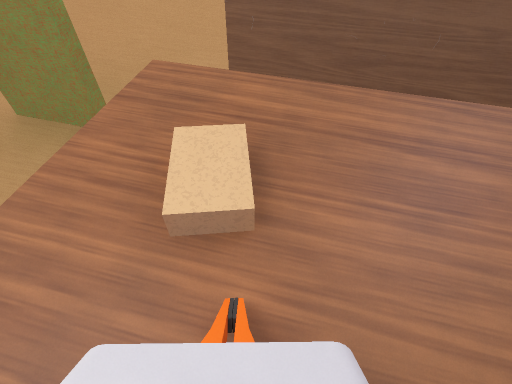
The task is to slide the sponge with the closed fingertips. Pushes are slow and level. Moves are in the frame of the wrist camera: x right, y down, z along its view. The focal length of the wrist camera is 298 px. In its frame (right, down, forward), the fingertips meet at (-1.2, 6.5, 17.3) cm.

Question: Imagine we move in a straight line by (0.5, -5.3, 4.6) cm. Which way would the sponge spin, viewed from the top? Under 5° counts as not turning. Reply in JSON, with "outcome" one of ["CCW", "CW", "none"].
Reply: {"outcome": "CCW"}

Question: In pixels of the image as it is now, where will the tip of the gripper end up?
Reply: (245, 208)

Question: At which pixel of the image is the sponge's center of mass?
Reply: (211, 174)
